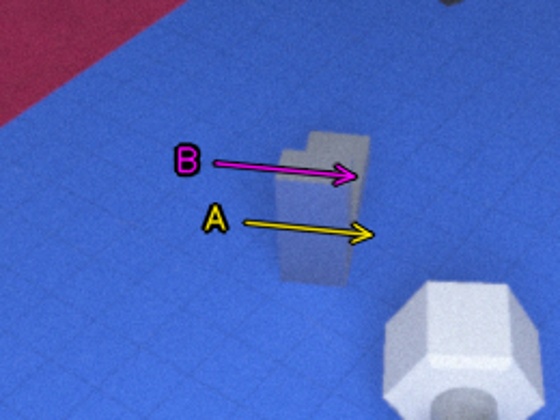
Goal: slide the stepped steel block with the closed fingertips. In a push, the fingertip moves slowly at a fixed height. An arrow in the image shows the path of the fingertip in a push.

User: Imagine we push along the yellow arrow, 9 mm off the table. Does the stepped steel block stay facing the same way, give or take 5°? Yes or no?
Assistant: No
